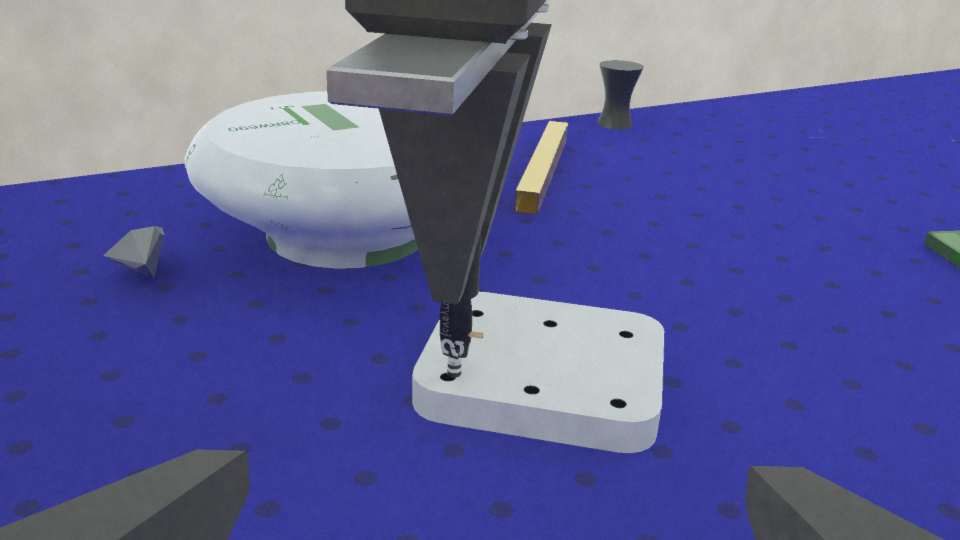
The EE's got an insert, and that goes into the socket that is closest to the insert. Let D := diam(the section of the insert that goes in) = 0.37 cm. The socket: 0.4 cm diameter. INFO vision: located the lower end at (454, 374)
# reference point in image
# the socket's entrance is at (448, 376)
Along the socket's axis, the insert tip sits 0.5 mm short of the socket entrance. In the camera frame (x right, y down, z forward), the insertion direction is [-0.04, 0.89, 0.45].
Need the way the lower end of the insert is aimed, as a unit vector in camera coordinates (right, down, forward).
[-0.04, 0.89, 0.45]

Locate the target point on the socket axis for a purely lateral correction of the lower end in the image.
(448, 375)

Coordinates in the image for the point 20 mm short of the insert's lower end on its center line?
(456, 307)

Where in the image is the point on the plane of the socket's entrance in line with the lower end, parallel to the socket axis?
(454, 375)

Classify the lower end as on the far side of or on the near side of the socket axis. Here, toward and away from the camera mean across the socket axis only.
Far side

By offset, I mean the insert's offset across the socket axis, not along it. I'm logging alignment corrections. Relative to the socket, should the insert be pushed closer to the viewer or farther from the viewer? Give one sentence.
It should be pushed closer to the viewer.

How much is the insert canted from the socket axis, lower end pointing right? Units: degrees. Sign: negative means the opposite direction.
0
